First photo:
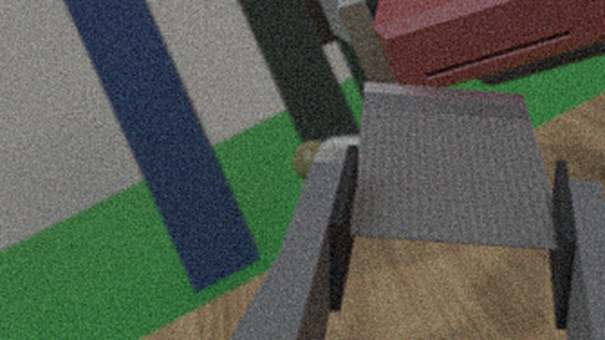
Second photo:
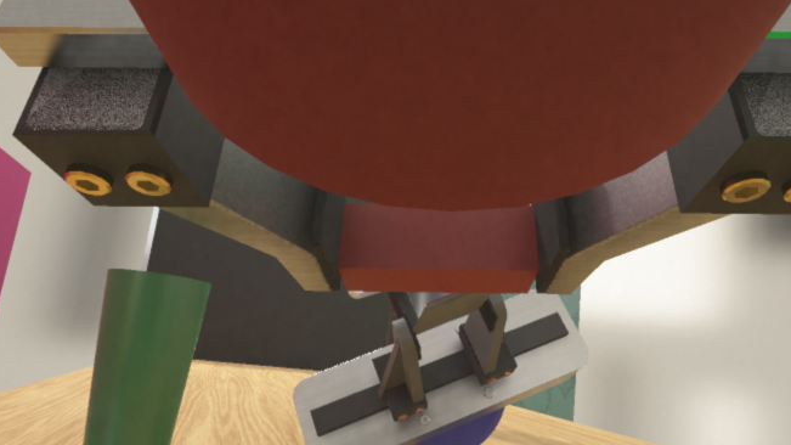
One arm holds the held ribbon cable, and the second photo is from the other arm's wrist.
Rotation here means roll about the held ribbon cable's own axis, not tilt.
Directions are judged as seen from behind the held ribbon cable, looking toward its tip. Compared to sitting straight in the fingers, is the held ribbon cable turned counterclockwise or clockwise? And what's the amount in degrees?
Clockwise, 3°

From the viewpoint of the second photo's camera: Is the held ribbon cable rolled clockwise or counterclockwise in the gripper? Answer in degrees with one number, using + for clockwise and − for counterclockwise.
-3

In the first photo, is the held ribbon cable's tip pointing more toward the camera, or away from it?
Away
